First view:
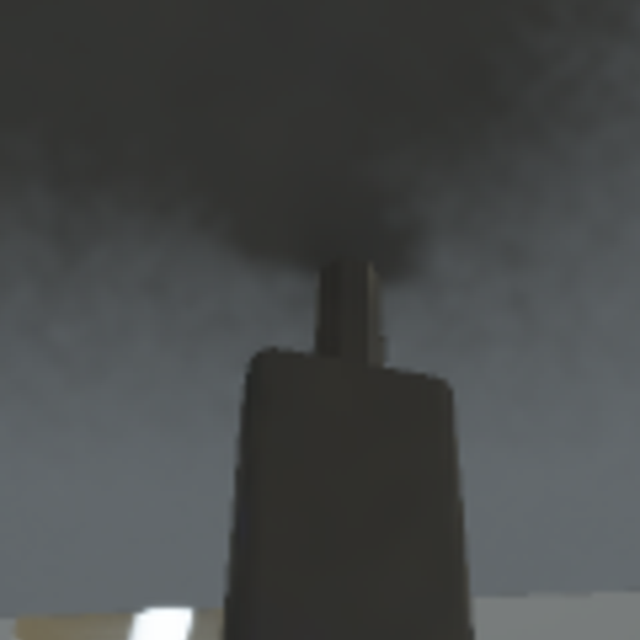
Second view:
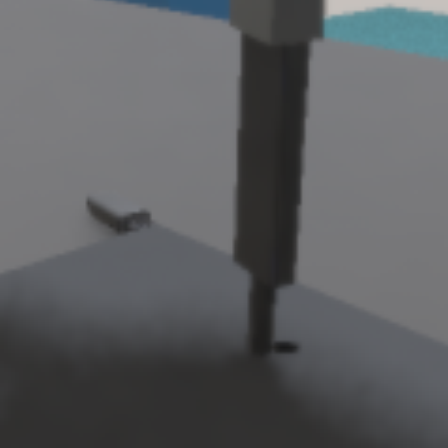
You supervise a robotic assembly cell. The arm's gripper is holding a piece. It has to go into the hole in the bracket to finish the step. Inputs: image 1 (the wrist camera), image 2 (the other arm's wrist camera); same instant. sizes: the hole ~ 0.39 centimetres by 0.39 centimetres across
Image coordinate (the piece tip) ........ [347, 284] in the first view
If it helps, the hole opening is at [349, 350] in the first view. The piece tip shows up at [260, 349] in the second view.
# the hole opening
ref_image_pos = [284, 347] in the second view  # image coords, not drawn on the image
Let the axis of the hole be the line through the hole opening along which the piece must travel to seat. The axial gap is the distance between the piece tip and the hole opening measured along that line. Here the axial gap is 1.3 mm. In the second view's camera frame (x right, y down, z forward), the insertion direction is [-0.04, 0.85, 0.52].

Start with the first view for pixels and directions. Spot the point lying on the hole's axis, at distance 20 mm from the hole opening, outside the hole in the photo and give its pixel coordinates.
[367, 560]
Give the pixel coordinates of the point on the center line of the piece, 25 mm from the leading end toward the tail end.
[347, 552]
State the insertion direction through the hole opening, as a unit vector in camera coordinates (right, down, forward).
[-0.04, -0.46, 0.89]
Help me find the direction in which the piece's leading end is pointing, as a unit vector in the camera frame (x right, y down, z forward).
[0.00, -0.46, 0.89]
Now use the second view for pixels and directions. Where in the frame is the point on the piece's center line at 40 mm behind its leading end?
[274, 54]
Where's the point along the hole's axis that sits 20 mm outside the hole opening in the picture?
[288, 210]
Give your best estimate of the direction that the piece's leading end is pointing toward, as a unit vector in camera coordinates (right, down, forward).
[-0.07, 0.84, 0.55]
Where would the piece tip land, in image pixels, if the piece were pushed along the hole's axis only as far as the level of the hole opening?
[259, 358]
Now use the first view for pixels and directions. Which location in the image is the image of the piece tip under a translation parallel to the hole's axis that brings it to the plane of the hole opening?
[347, 272]
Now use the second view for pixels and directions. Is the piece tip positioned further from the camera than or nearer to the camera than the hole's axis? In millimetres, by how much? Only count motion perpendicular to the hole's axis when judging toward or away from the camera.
nearer, 3.7 mm
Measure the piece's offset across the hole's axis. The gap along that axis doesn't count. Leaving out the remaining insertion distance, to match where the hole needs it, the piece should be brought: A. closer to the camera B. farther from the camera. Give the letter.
B
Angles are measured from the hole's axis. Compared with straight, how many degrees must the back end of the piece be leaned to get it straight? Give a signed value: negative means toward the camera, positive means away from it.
+2°
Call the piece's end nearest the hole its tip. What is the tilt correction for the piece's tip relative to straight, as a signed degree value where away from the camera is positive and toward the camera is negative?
-2°
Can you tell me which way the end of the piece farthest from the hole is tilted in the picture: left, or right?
Right
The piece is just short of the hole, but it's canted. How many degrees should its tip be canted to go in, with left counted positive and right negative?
-2°
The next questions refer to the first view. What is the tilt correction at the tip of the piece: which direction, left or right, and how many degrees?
Left, 2°
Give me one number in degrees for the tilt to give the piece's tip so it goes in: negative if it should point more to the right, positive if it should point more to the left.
+2°
